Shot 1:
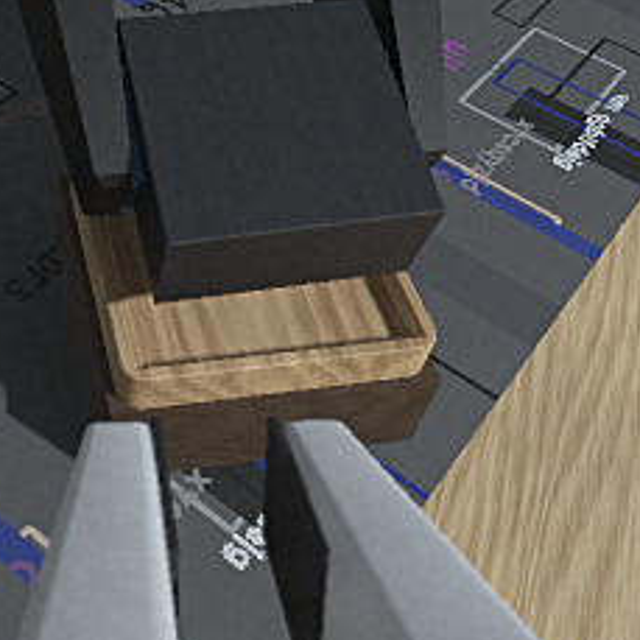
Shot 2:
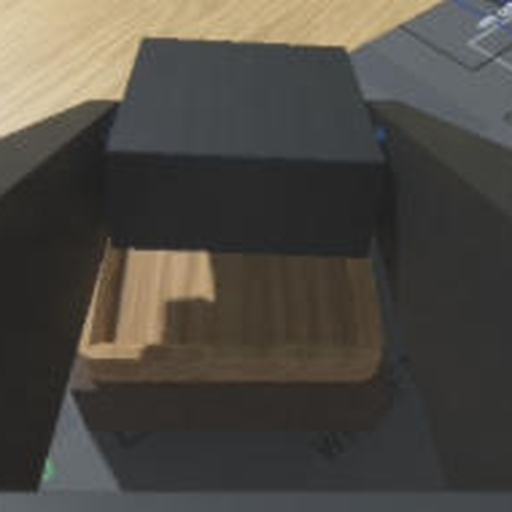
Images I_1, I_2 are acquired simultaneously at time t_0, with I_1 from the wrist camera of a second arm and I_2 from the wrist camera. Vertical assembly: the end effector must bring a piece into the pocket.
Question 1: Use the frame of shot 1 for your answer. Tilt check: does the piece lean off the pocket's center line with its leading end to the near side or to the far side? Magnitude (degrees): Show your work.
Leading end at (251, 179)
20 mm back along its center line: (272, 114)
If it were straight, that would be at (271, 94)
The difference has a component of 16.7 px to the near side
At about 3.62 px/mm, that's 16.7 / 3.62 = 4.6 mm
Its back end leans asin(4.6 / 20) = 13° that way, so its leading end points to the far side
Answer: 13° to the far side
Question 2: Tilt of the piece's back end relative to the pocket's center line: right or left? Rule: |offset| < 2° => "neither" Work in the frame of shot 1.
Right
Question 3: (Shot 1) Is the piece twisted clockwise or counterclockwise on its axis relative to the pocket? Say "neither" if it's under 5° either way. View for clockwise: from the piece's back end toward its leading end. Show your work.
Across its leading end, its midline runs from (130, 192) to (368, 166)
Matched to the pocket, that would run from (130, 192) to (368, 166)
So it's rolled about 0°
Answer: neither
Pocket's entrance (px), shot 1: (244, 240)
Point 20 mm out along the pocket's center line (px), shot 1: (262, 166)
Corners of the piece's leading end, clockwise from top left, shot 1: (109, 93), (335, 71), (405, 272), (154, 305)
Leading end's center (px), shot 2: (239, 178)
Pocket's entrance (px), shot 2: (231, 230)
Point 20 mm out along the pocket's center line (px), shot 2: (230, 172)
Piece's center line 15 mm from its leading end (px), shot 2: (243, 117)
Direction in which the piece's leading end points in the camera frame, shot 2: [-0.06, 0.87, 0.50]
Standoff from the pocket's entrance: 17.5 mm
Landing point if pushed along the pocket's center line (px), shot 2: (240, 229)
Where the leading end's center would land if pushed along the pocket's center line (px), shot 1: (236, 242)
